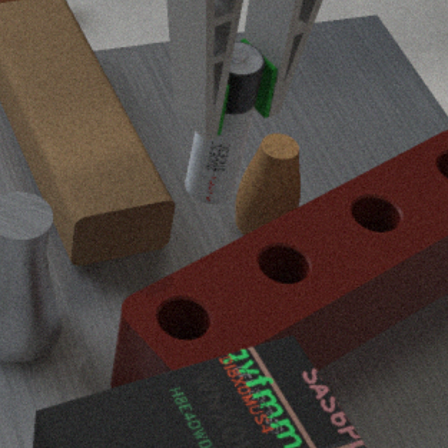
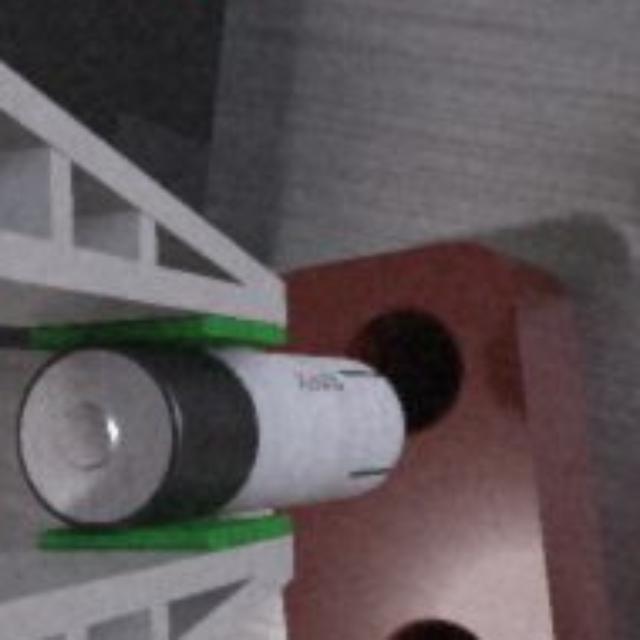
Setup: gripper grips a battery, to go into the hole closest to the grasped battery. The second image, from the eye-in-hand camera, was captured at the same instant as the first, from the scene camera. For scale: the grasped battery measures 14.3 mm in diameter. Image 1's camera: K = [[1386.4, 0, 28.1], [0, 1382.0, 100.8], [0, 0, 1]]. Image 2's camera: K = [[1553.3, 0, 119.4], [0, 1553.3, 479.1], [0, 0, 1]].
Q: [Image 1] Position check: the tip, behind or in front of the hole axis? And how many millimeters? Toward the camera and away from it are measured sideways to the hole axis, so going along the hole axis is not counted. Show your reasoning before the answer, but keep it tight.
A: Image 1: tip at [209, 186], hole at [184, 317]
Image 2: tip at [338, 428], hole at [398, 371]
Let g be the gap along the axis, d the offset away from image 1's camera, and s the offset to the right in image 1
s ≈ 0.0 mm
In image 1 it looks 38.1 mm out along the axis: 0.64 g + 0.76 d = 38.1
In image 2 it looks 5.5 mm out along the axis: 0.29 g - 0.77 d + 0.56 s = 5.5
Solving: g = 47.0 mm, d = 10.6 mm
=> 10.6 mm behind

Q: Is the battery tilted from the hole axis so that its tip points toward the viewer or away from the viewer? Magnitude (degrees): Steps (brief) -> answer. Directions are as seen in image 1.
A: Tip at [209, 186]
50 mm back along its center line: [238, 57]
If it were straight, that would be at [235, 54]
The difference has a component of 2.8 px toward the viewer
At about 2.38 px/mm, that's 2.8 / 2.38 = 1.2 mm
Its rear end leans asin(1.2 / 50) = 1° that way, so its tip points away from the viewer
=> 1 degree away

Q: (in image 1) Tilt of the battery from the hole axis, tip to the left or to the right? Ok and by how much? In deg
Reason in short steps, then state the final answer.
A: Tip at [209, 186]
50 mm back along its center line: [238, 57]
If it were straight, that would be at [235, 54]
The difference has a component of 4.1 px to the right
At about 3.84 px/mm, that's 4.1 / 3.84 = 1.1 mm
Its rear end leans asin(1.1 / 50) = 1° that way, so its tip points to the left
=> 1 degree left
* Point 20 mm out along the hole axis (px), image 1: [192, 274]
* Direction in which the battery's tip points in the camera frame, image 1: [-0.06, 0.72, 0.69]
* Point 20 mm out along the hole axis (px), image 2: [348, 368]
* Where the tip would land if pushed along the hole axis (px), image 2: [458, 424]
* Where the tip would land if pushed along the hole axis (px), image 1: [189, 292]

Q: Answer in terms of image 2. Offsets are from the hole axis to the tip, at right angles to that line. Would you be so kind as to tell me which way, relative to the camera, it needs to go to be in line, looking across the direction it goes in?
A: Away from the camera
